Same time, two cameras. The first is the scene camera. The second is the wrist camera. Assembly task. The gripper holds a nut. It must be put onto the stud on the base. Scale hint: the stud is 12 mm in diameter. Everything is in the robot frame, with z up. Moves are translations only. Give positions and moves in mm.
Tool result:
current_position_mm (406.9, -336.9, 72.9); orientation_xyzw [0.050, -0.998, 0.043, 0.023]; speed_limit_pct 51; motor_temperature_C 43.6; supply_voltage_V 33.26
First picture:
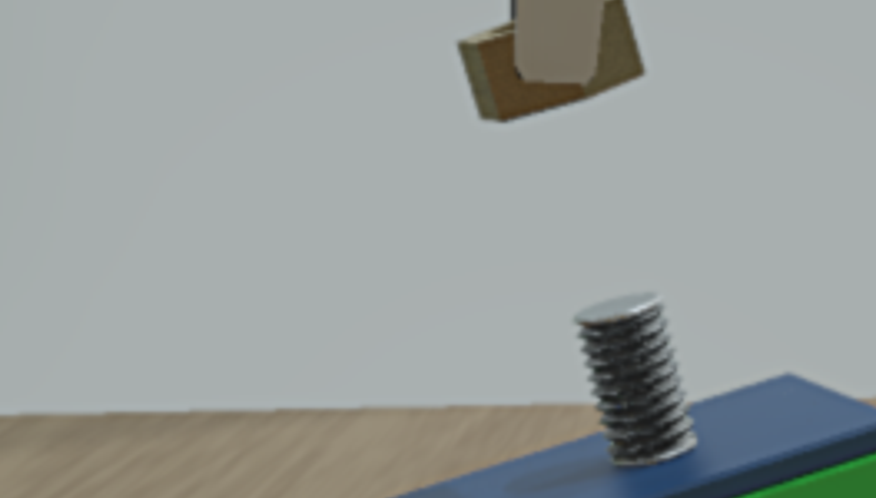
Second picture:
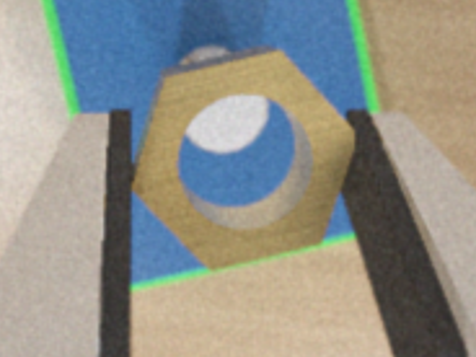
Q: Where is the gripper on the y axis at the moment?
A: -336.9
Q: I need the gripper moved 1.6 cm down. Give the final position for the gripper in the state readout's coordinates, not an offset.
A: (406.9, -336.9, 56.9)
